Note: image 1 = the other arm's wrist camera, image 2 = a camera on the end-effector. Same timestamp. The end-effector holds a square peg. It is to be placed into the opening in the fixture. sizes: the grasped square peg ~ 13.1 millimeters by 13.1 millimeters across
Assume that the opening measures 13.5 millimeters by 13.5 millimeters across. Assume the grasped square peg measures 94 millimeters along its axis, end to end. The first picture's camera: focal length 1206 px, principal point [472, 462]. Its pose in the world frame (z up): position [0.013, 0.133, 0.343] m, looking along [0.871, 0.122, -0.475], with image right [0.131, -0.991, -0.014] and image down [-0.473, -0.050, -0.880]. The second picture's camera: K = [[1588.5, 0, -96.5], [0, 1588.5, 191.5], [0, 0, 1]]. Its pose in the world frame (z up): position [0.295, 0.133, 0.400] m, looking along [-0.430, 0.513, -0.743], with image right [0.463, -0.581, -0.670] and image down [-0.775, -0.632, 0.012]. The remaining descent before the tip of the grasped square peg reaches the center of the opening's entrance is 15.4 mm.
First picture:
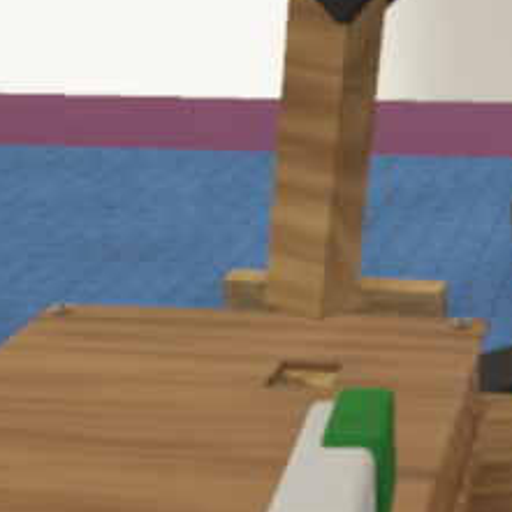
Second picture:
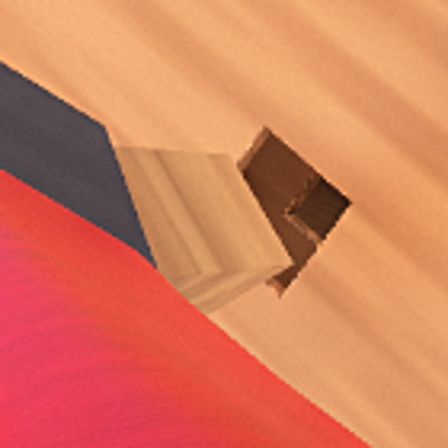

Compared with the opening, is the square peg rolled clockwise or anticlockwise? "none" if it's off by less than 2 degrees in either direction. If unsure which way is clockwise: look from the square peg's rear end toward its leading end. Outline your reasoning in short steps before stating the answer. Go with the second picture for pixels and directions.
Across its leading end, its midline runs from [183, 192] to [239, 290]
Matched to the opening, that would run from [170, 205] to [253, 277]
So it's rolled about 19° clockwise
Answer: Clockwise
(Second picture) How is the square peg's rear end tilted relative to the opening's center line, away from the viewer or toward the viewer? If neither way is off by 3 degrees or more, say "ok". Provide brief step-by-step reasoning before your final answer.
If it were straight, the square peg would be seen about 31° from end-on
It's seen about 20° from end-on
Its rear end leans 31 - 20 = 11° toward the viewer, so its leading end points away from the viewer
Answer: Toward
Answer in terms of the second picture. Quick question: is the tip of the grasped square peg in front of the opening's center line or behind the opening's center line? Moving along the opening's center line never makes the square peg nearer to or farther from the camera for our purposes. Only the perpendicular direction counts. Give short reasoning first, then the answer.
The second picture: leading end at [211, 240], opening at [272, 210]
The first picture: leading end at [310, 308], opening at [303, 375]
Let g be the gap along the axis, d the offset away from the second picture's camera, and s the offset downward in the second picture
s ≈ 2.9 mm
In the second picture it looks 6.3 mm out along the axis: 0.48 g + 0.87 d - 0.01 s = 6.3
In the first picture it looks 13.2 mm out along the axis: 0.91 g - 0.18 d - 0.36 s = 13.2
Solving: g = 15.4 mm, d = -1.2 mm
Answer: In front
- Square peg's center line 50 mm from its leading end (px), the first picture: [333, 48]
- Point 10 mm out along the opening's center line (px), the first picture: [300, 330]
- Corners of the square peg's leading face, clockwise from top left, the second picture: [139, 221], [229, 163], [287, 261], [193, 317]
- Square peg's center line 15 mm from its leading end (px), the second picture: [156, 244]
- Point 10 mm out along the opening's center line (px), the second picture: [226, 212]
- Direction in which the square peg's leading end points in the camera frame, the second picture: [0.52, 0.01, 0.85]
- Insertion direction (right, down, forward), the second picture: [0.67, -0.01, 0.74]
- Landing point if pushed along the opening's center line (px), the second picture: [284, 236]
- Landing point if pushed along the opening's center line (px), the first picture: [316, 378]
